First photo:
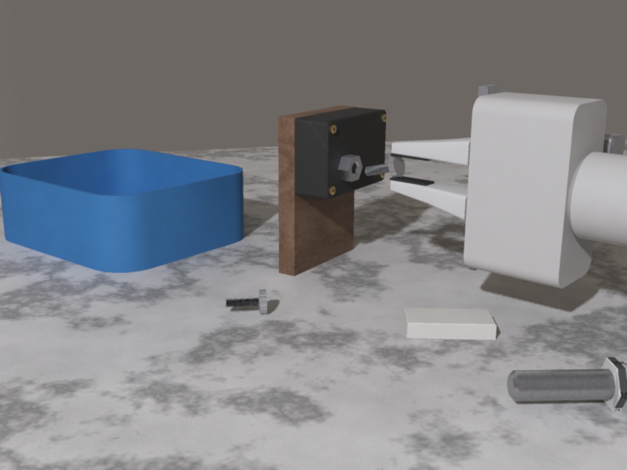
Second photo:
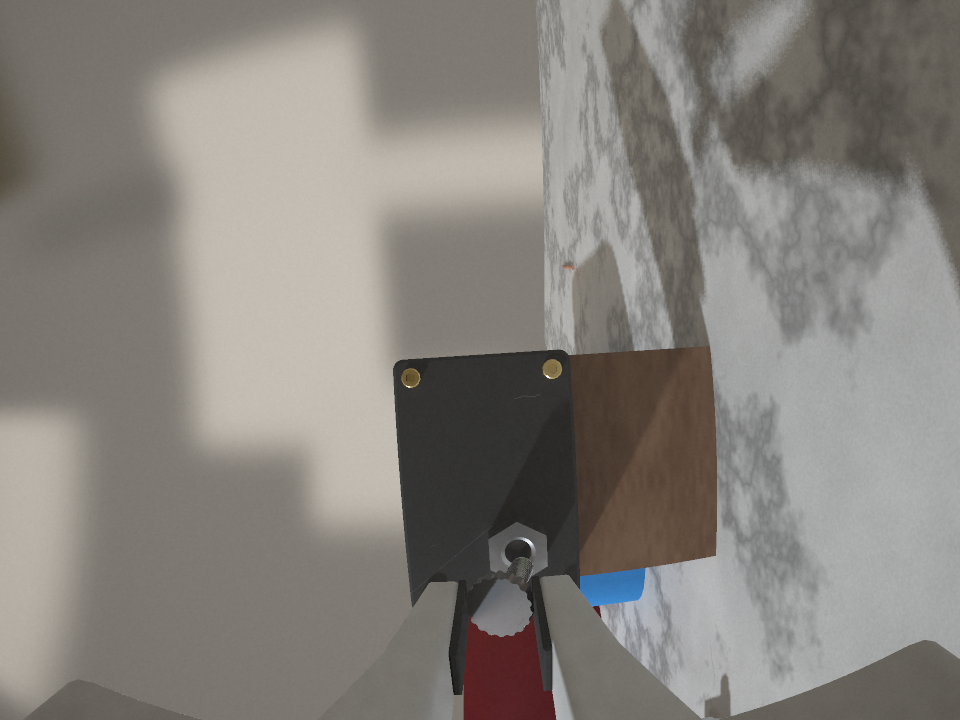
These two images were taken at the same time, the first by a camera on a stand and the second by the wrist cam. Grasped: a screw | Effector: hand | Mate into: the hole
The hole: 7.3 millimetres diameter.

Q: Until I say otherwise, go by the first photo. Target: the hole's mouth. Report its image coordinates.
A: (355, 168)
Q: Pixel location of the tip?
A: (367, 171)
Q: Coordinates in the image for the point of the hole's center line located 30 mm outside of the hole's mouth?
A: (396, 174)
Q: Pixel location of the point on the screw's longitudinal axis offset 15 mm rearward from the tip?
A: (387, 168)
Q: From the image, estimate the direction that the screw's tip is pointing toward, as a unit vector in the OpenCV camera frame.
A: [-0.80, 0.10, 0.60]
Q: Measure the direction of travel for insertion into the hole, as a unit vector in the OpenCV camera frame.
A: [-0.83, -0.16, 0.53]
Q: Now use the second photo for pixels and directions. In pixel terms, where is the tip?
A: (522, 567)
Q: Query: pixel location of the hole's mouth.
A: (518, 553)
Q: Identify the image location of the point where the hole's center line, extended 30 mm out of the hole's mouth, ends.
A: (524, 597)
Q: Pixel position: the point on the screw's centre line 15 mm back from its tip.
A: (508, 591)
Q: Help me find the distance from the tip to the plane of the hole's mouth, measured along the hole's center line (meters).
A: 0.009
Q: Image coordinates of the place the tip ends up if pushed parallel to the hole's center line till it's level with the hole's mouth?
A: (520, 555)
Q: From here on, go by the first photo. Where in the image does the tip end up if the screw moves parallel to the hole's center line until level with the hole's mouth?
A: (354, 169)
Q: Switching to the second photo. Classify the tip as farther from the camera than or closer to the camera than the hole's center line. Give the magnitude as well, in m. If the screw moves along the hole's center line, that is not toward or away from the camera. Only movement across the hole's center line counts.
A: 0.001 m farther
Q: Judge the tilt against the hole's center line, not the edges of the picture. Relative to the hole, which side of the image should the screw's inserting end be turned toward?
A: Left
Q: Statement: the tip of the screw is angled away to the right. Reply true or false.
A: true
